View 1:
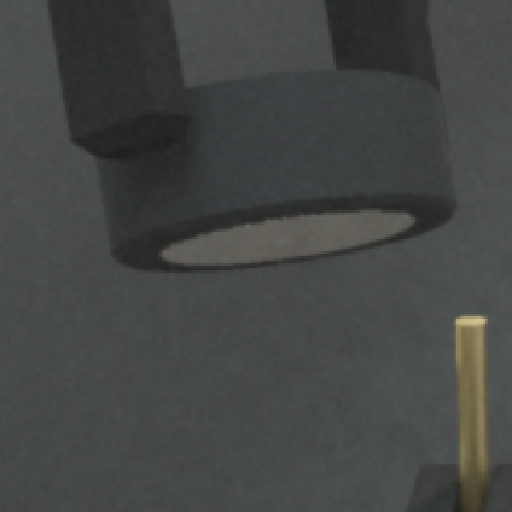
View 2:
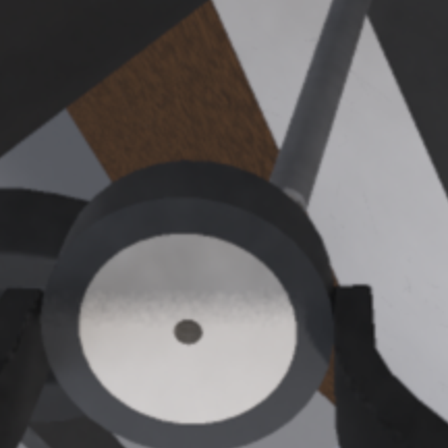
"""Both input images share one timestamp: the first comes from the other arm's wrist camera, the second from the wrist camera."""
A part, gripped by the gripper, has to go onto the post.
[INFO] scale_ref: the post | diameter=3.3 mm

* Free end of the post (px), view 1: (471,320)
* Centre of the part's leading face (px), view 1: (290,239)
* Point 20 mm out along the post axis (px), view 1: (466,133)
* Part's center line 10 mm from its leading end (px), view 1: (275,152)
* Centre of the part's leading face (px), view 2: (197,285)
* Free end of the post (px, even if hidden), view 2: (233,361)
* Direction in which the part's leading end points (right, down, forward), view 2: [-0.02, -0.43, 0.90]
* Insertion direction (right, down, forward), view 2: [0.17, -0.68, 0.71]
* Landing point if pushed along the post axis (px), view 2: (209,252)
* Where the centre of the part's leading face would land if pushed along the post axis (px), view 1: (294,298)
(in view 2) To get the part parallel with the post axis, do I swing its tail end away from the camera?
Yes
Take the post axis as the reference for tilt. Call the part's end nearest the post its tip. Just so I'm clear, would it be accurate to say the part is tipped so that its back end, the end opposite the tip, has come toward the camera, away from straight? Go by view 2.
Yes
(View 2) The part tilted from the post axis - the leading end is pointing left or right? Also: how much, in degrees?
Left, 5 degrees
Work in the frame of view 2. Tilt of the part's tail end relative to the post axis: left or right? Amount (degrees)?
Right, 5 degrees
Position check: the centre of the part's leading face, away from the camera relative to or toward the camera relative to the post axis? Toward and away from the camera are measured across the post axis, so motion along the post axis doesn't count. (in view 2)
Toward
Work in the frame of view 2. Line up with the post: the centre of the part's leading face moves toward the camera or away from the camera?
Away
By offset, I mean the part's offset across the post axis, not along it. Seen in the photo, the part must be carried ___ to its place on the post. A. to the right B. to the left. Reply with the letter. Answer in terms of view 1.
A
